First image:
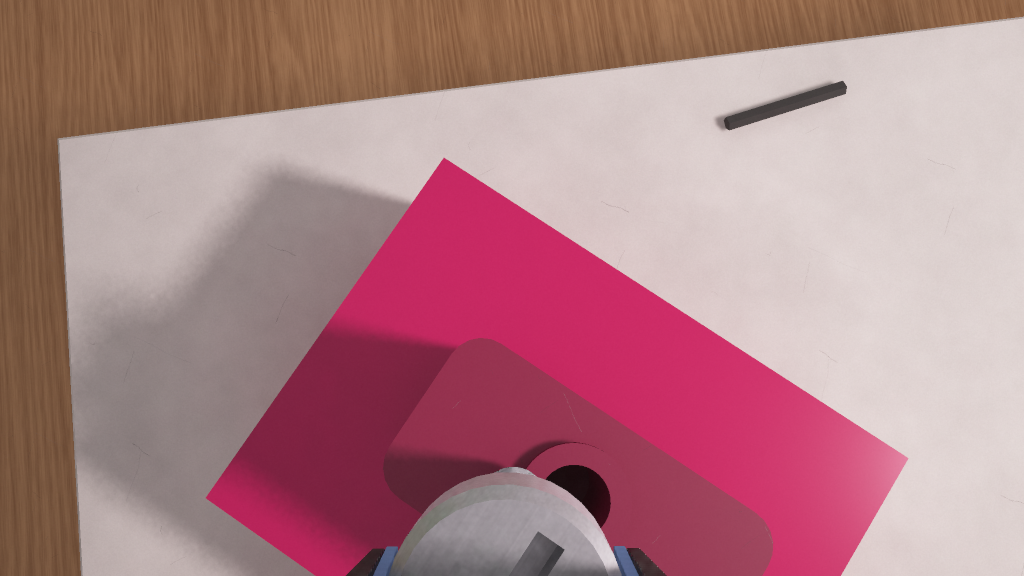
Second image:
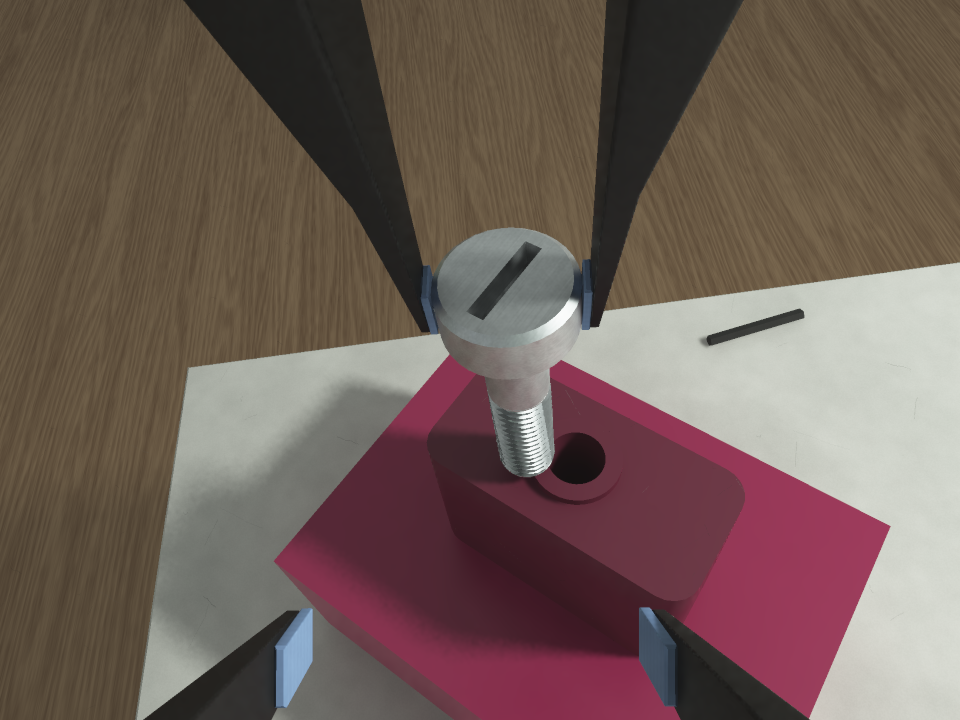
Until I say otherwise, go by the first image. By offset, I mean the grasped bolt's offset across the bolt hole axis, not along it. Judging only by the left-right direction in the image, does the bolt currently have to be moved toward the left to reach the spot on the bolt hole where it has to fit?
No

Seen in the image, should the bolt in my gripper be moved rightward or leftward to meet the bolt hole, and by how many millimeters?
Rightward, 18 mm

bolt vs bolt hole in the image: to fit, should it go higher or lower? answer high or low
low

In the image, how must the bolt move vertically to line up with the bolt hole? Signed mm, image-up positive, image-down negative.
-1 mm

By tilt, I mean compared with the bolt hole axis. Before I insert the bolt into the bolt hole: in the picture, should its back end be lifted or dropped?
Lifted

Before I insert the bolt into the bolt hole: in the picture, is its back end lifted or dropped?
Dropped
